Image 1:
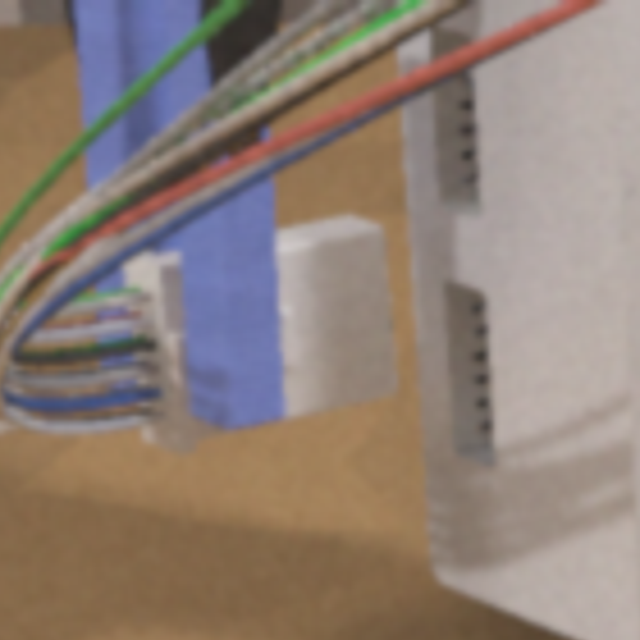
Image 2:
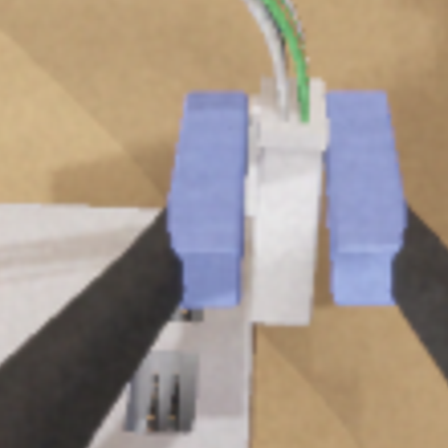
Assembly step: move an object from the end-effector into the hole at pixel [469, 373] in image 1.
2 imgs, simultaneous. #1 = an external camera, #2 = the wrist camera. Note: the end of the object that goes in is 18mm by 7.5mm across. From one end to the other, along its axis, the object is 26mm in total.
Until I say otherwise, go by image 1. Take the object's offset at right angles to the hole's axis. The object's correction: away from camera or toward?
Toward the camera.
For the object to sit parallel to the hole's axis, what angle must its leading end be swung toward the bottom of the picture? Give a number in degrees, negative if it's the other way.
1
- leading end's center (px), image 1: (374, 305)
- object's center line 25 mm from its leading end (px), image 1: (161, 352)
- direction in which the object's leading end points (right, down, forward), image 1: [0.84, -0.27, 0.46]
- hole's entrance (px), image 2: (176, 287)
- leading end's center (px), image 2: (279, 292)
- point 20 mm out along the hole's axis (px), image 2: (176, 150)
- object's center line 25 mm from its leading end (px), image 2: (292, 112)
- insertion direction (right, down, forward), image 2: [-0.02, 0.97, 0.22]
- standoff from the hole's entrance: 3 mm
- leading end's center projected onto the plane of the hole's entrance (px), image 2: (278, 309)
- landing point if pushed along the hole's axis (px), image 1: (395, 300)
